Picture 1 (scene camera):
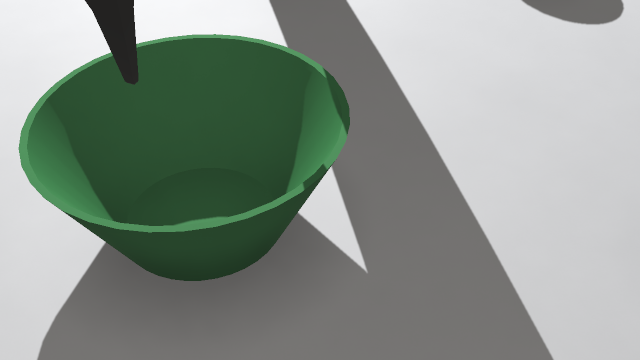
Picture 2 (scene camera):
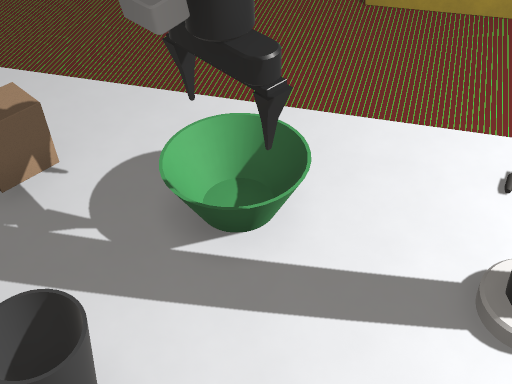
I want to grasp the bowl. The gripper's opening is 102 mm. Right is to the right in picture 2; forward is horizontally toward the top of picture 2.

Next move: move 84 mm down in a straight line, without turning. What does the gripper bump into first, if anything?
The bowl
